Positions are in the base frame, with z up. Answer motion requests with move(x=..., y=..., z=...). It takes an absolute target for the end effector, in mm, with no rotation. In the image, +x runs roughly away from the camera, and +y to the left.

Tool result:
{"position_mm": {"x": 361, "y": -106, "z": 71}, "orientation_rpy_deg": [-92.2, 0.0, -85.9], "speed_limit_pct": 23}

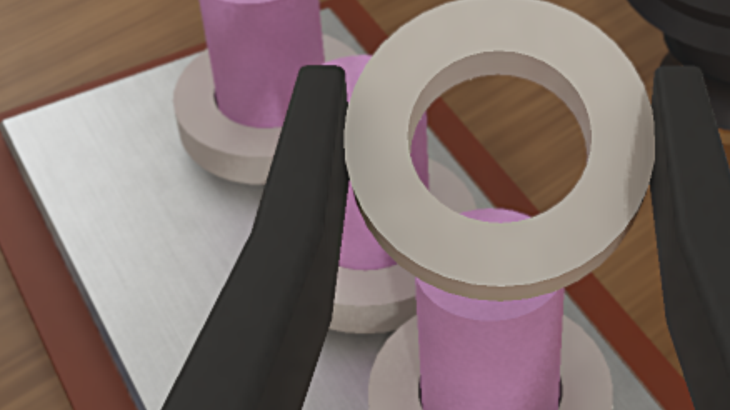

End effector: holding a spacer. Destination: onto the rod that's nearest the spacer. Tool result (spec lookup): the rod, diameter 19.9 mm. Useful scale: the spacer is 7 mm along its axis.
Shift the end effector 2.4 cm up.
move(x=361, y=-106, z=95)
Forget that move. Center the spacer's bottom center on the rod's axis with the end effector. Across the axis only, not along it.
move(x=365, y=-105, z=71)
